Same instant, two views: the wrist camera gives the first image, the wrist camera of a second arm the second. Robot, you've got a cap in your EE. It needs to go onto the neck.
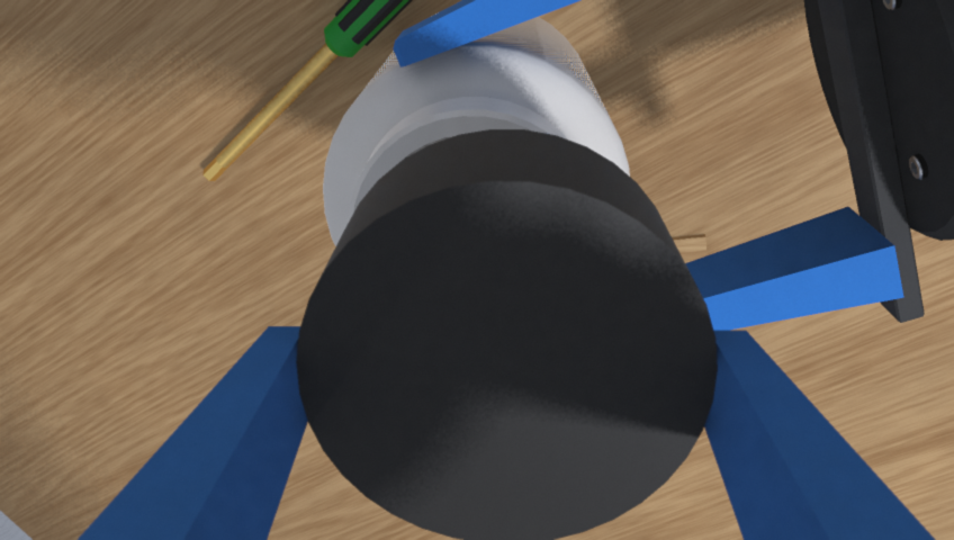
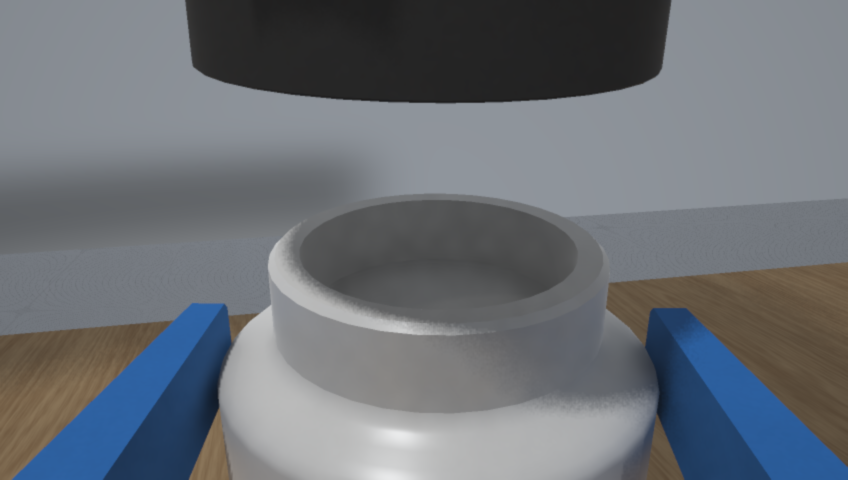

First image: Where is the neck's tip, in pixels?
(473, 235)
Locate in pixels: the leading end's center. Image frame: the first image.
(505, 297)
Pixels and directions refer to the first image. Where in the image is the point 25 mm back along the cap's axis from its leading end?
(505, 373)
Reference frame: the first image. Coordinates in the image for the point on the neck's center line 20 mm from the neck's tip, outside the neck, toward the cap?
(469, 277)
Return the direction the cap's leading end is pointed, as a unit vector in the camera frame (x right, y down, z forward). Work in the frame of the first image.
[0.03, -0.40, 0.91]
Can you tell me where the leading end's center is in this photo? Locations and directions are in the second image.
(426, 57)
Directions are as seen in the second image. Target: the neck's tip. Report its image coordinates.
(438, 244)
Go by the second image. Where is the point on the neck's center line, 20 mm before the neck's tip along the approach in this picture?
(439, 116)
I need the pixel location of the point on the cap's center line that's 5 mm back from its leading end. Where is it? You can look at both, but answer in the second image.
(427, 17)
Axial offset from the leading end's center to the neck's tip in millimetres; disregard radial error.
29.1 mm
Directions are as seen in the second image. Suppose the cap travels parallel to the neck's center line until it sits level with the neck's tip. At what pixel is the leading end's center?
(426, 261)
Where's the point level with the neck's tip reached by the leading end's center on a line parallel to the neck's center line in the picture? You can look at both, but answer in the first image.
(504, 233)
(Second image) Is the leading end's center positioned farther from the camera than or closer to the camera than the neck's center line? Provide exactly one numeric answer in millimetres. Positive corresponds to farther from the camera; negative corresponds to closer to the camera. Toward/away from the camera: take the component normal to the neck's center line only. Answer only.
-6.3
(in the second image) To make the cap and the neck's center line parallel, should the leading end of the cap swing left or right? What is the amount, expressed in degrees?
Right, 1°
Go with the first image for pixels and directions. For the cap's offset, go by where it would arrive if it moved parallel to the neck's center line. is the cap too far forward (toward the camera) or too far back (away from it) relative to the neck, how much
too far forward, 0.8 mm
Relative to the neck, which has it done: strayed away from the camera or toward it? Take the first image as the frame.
toward
